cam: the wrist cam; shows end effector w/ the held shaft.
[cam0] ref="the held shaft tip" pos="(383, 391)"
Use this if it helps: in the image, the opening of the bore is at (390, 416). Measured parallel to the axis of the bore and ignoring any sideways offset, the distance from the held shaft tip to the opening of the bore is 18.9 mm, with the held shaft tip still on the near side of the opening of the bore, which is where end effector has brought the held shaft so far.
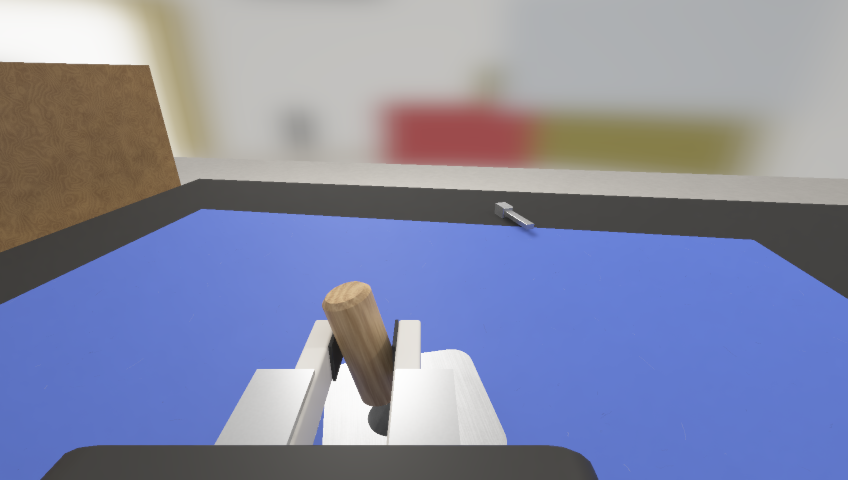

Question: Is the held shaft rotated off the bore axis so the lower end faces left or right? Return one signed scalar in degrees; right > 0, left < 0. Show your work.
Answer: Lower end at (383, 391)
50 mm back along its center line: (344, 292)
If it were straight, that would be at (378, 290)
The difference has a component of 33.7 px left
At about 2.72 px/mm, that's 33.7 / 2.72 = 12.4 mm
Its upper end leans asin(12.4 / 50) = 14° that way, so its lower end points right
Answer: 14
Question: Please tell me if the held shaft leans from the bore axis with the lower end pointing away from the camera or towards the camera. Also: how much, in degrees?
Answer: Towards, 3 degrees
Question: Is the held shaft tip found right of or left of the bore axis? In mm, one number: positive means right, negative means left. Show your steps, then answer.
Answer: Lower end at (383, 391), bore at (390, 416)
Gap along the axis ≈ 18.9 mm
Pushed straight in, it lands at (385, 423)
Its miss has a component of 5.5 px left
Scale that way ≈ 2.25 px/mm
Offset = 5.5 / 2.25 = 2.4 mm
Answer: -2.4
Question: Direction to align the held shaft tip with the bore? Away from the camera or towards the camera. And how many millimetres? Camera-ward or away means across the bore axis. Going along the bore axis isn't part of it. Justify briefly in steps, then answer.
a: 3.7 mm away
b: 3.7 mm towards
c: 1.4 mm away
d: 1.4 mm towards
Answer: Lower end at (383, 391), bore at (390, 416)
Gap along the axis ≈ 18.9 mm
Pushed straight in, it lands at (385, 423)
Its miss has a component of 6.9 px towards the camera
Scale that way ≈ 1.86 px/mm
Offset = 6.9 / 1.86 = 3.7 mm
Answer: a
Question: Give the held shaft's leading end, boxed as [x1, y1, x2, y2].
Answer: [366, 378, 401, 406]
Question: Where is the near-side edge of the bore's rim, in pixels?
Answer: (392, 436)
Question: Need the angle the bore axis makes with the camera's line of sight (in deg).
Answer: 41 degrees
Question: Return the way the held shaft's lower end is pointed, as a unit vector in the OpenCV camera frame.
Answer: [0.25, 0.89, 0.37]
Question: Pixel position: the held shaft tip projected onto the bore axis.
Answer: (389, 384)
